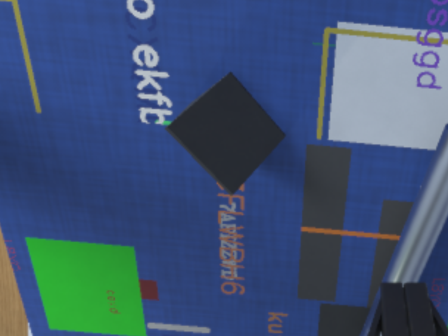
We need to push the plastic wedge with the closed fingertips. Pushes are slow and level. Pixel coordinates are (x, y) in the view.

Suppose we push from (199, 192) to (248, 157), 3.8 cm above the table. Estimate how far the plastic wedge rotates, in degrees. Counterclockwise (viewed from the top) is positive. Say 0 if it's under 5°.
44
